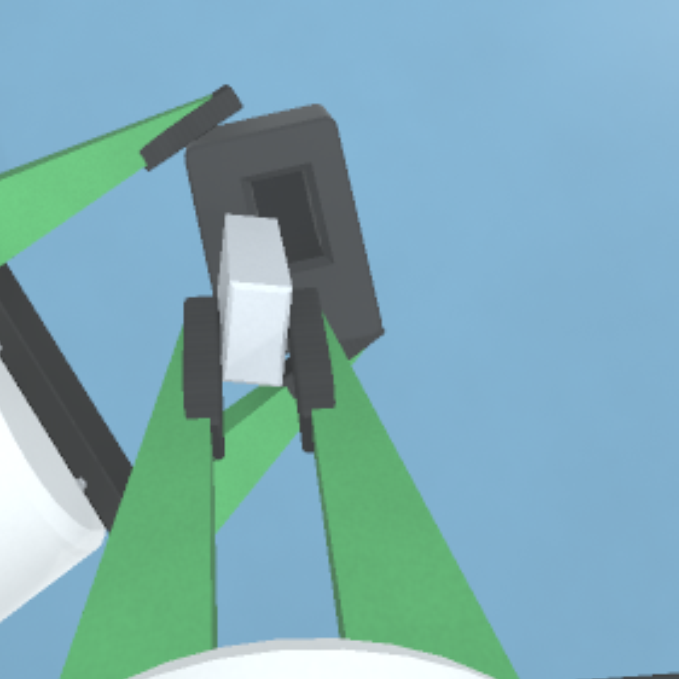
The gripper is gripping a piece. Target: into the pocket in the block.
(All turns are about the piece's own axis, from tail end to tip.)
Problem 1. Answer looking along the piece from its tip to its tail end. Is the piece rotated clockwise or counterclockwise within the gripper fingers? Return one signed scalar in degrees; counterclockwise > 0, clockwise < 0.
10

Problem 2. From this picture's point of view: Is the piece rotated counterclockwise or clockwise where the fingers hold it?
clockwise

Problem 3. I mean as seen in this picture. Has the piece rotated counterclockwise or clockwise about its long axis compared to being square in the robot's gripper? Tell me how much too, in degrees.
clockwise, 10°

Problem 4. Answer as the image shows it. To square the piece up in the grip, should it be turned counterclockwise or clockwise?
counterclockwise
